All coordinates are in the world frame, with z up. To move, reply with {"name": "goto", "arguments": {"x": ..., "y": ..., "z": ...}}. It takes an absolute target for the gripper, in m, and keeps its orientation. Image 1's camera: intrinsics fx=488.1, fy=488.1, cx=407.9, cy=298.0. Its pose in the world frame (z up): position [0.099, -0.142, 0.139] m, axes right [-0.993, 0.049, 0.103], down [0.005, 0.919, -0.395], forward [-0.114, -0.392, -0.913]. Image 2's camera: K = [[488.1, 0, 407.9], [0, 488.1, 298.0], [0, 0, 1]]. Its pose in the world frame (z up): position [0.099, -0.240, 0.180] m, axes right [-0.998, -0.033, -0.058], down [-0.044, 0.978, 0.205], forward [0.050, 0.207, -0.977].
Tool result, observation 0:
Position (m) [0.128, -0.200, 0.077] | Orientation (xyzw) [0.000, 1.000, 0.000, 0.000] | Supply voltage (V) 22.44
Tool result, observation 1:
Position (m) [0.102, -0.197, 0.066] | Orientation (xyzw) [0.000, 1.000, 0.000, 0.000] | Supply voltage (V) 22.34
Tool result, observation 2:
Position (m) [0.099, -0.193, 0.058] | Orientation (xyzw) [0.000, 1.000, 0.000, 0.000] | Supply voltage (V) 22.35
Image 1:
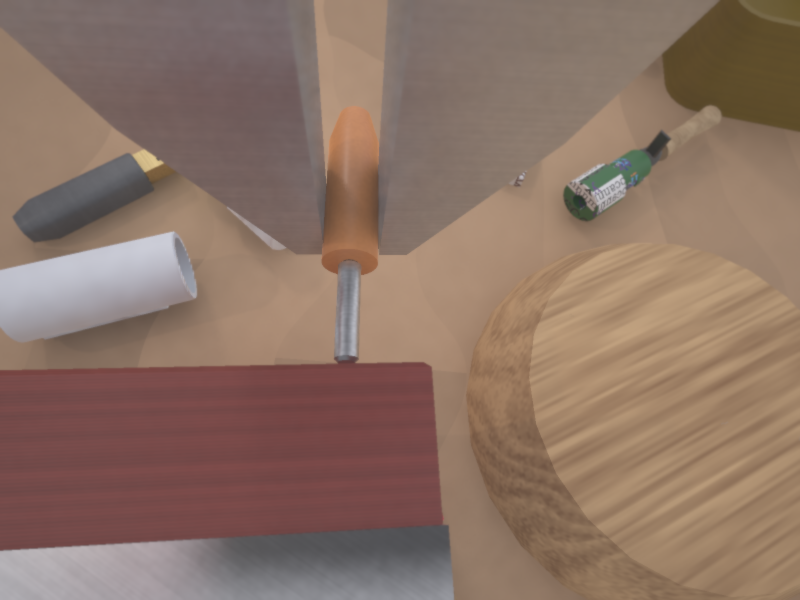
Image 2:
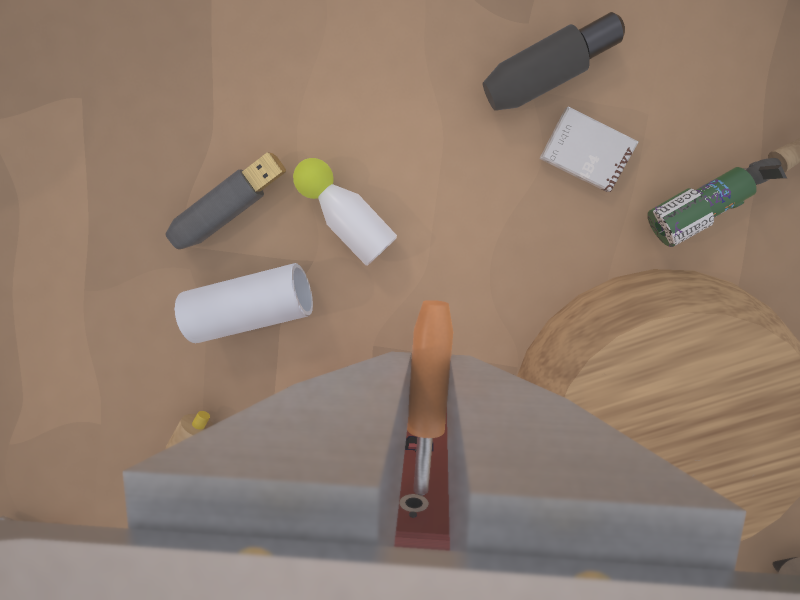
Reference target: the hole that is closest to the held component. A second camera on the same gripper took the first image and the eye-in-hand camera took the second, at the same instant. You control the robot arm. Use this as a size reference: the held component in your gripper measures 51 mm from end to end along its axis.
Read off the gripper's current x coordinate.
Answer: 0.099
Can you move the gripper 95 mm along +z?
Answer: {"name": "goto", "arguments": {"x": 0.099, "y": -0.193, "z": 0.153}}
